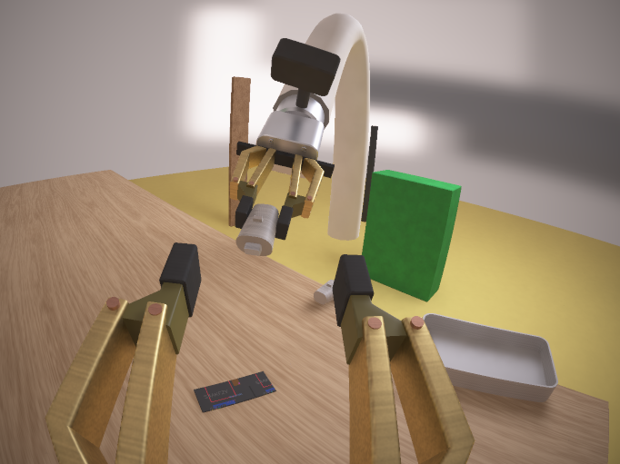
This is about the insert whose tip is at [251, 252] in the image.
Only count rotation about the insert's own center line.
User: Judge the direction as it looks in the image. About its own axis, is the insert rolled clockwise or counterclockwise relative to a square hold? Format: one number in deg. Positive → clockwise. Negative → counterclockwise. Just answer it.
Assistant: -12
